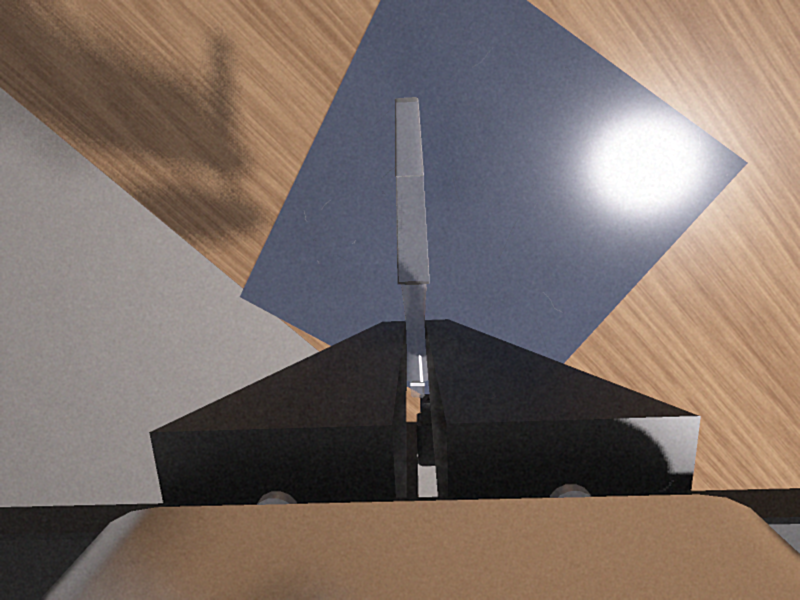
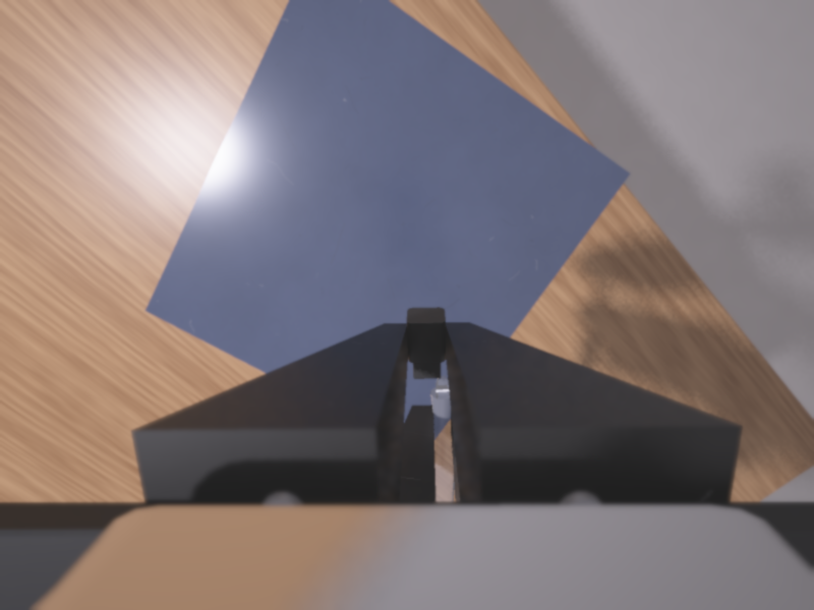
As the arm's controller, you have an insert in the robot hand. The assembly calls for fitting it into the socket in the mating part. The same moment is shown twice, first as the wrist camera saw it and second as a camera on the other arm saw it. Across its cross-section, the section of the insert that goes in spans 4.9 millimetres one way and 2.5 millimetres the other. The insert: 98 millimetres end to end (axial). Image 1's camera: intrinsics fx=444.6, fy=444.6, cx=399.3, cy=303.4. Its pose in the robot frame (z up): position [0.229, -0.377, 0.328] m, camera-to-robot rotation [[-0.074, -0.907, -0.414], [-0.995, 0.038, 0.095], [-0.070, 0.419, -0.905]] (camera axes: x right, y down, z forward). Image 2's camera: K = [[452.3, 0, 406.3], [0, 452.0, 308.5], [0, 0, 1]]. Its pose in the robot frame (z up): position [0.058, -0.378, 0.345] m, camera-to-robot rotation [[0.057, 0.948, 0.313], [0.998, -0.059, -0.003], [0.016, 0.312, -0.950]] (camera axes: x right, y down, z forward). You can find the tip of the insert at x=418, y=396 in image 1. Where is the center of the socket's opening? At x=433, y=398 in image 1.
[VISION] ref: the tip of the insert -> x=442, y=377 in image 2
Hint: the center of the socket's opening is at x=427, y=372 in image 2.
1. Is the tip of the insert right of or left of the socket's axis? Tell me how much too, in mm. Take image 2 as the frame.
Right, 5.5 mm
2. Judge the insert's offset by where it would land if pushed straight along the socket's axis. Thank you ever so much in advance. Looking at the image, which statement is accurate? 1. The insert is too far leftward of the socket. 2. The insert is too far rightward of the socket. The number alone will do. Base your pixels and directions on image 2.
2
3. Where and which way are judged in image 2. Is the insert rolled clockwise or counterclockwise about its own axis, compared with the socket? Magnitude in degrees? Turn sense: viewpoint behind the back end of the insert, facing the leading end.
Hard to tell from this view: somewhere between 17° clockwise and 12° counterclockwise. I'd look again from closer, or from another side.
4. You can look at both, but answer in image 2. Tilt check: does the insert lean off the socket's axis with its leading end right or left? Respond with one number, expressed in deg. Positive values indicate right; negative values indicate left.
0
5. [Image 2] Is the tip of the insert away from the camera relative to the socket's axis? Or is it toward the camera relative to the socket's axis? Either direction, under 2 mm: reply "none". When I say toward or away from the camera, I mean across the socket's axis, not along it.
none
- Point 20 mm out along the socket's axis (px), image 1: x=431, y=345
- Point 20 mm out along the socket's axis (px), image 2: x=428, y=414
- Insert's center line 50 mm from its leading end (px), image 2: x=442, y=474
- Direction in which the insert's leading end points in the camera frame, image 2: [-0.04, -0.87, -0.49]
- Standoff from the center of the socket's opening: 1.5 mm
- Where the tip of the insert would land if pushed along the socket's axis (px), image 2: x=442, y=374
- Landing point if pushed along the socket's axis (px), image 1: x=418, y=400
